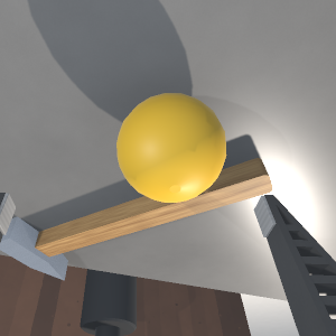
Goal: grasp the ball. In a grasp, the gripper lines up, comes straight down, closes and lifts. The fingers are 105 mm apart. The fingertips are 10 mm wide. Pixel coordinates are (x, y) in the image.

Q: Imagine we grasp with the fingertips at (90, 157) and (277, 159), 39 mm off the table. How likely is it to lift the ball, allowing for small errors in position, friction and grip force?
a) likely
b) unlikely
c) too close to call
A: a
